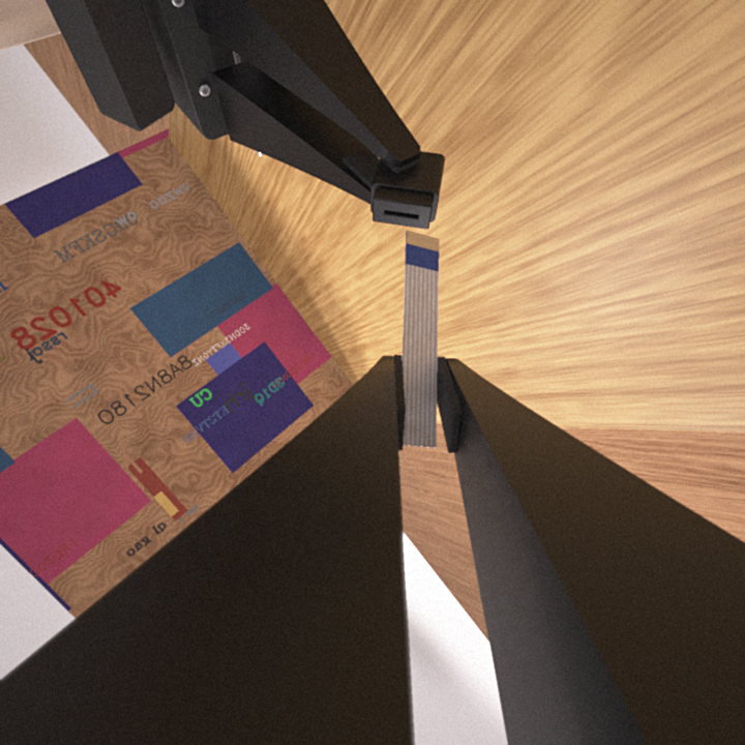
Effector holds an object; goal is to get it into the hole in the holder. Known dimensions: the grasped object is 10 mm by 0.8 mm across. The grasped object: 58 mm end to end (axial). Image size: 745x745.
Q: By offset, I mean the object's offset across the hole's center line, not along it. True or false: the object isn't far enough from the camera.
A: True
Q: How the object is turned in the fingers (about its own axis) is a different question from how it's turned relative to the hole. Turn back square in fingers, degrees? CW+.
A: -23°
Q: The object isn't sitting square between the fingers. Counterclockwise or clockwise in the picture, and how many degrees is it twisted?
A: Clockwise, 23°
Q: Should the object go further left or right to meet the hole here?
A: left
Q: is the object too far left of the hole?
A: no
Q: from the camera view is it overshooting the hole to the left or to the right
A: to the right
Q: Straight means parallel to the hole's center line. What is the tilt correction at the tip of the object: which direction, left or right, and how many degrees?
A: Right, 9°
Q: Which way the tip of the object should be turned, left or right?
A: It should be turned to the right.
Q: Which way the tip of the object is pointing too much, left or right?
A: It points too much to the left.
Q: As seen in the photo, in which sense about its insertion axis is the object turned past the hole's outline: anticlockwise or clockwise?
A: clockwise
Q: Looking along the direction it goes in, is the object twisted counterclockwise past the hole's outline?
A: No.
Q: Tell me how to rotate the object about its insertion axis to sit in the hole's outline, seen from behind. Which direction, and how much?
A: Counterclockwise, 23 degrees
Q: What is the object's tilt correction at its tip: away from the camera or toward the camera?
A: The tip needs 15° away from the camera.
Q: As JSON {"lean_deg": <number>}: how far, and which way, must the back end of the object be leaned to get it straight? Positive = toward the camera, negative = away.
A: {"lean_deg": 15}
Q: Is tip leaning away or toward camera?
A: toward
